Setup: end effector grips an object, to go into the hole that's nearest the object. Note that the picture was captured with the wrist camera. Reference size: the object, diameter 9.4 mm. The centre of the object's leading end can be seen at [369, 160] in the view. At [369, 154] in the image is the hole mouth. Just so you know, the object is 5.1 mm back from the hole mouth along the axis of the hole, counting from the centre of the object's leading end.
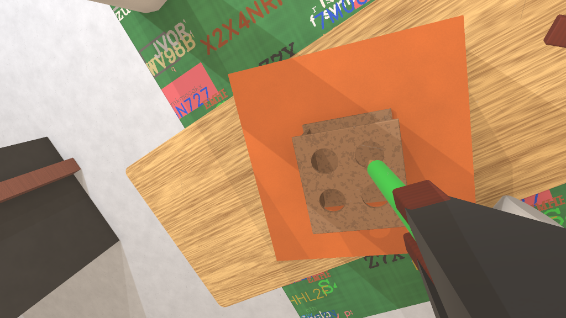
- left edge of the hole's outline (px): [355, 156]
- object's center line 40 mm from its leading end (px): [391, 187]
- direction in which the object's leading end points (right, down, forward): [0.04, -0.29, 0.96]
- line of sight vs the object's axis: 21 degrees
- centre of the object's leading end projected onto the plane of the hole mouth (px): [369, 157]
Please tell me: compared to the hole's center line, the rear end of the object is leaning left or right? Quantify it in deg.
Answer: right, 11 degrees
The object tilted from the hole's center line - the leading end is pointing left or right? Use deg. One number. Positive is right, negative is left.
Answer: -11
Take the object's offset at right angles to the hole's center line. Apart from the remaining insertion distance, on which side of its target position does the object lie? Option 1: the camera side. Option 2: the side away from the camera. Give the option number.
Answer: 2
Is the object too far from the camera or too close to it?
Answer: Too far from the camera, by 2 mm.
